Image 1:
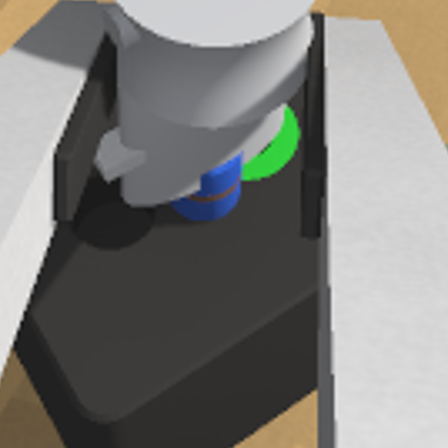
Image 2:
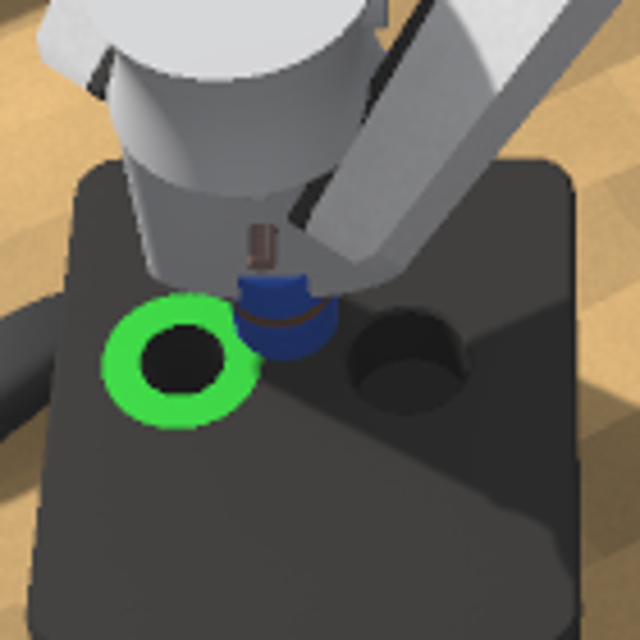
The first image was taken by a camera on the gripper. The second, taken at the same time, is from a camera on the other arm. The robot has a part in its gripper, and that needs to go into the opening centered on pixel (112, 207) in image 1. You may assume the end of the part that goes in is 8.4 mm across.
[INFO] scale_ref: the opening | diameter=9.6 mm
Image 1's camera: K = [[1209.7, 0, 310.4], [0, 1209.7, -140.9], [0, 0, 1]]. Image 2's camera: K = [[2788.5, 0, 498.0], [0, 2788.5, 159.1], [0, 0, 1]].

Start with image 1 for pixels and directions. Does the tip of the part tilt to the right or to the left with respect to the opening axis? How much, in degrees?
2° left
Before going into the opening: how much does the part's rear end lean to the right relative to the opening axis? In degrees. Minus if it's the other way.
2
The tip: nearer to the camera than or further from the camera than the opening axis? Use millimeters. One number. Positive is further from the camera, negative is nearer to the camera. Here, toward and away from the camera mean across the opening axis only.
1.1
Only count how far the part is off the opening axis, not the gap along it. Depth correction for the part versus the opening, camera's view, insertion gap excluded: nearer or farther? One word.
nearer
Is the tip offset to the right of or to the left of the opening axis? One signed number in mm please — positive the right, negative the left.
10.3
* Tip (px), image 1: (203, 188)
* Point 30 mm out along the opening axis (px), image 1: (93, 50)
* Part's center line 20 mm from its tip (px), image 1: (208, 90)
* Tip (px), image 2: (286, 318)
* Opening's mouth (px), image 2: (407, 359)
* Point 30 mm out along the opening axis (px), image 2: (391, 126)
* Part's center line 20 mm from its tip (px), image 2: (261, 163)
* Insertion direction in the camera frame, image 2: [0.01, 0.60, 0.80]
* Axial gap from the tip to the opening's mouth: 0.3 mm
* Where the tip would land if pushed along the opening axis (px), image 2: (287, 320)
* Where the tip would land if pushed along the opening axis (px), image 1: (203, 190)
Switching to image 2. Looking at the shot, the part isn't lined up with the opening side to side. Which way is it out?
Left
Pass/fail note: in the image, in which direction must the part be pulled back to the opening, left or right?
Right
